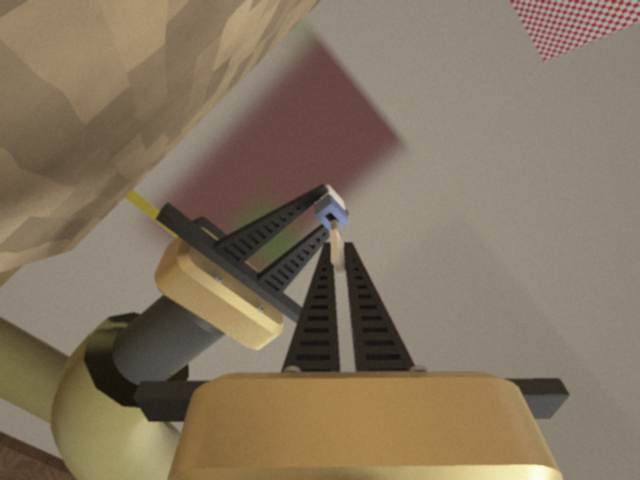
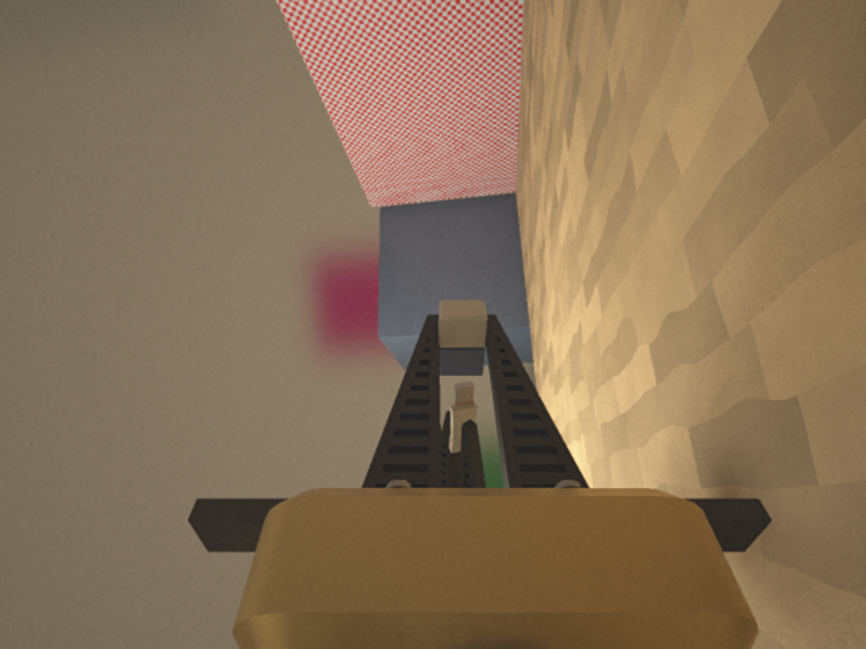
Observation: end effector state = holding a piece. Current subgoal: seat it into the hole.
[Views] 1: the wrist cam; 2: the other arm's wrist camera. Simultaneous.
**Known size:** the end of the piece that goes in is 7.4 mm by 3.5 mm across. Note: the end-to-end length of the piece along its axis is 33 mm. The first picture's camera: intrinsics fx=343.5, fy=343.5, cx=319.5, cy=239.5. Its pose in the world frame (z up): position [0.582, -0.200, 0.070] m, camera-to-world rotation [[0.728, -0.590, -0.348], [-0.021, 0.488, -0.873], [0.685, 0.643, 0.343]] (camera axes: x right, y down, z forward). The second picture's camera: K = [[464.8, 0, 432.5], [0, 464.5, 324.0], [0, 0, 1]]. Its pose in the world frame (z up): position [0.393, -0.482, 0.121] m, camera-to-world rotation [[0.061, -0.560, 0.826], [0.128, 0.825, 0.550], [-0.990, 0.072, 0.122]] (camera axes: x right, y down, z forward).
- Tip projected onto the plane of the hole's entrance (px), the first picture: (333, 213)
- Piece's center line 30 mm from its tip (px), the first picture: (338, 262)
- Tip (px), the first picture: (335, 225)
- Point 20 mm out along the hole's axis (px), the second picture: (458, 404)
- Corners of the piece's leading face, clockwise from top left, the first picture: (330, 221), (336, 218), (341, 229), (335, 231)
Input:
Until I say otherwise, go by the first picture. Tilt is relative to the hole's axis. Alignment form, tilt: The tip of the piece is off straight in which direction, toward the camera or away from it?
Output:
The tip is off straight by 2° toward the camera.
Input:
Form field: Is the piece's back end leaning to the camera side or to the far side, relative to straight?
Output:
The back end leans 2° to the far side.
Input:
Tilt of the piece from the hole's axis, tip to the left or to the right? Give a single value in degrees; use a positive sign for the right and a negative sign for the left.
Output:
4
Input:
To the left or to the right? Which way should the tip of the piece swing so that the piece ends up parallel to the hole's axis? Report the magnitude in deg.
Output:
Left, 4°
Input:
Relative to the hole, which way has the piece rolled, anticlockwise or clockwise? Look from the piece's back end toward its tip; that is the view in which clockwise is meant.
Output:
Clockwise
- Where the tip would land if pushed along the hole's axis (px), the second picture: (465, 360)
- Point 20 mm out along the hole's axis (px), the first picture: (335, 239)
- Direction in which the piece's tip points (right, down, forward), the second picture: [0.00, -0.87, -0.50]
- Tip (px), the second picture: (464, 384)
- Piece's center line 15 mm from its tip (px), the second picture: (463, 414)
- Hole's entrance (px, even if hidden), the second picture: (460, 365)
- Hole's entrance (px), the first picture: (331, 218)
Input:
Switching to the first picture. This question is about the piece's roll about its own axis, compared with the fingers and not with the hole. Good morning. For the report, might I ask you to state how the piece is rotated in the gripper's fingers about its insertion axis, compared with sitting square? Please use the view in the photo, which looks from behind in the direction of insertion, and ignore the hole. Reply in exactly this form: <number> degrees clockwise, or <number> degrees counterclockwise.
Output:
24 degrees counterclockwise
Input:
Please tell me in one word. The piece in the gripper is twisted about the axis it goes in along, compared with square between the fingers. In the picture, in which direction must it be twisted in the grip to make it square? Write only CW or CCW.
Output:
CW
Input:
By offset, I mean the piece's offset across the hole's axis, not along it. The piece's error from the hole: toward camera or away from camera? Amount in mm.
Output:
Toward camera, 3.3 mm.
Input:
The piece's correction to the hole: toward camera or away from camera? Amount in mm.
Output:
Away from camera, 3.3 mm.
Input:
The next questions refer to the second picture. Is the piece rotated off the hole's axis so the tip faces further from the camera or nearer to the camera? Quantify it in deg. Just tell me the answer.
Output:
Further, 4°
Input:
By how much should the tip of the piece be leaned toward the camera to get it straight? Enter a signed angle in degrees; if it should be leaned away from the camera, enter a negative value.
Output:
4°
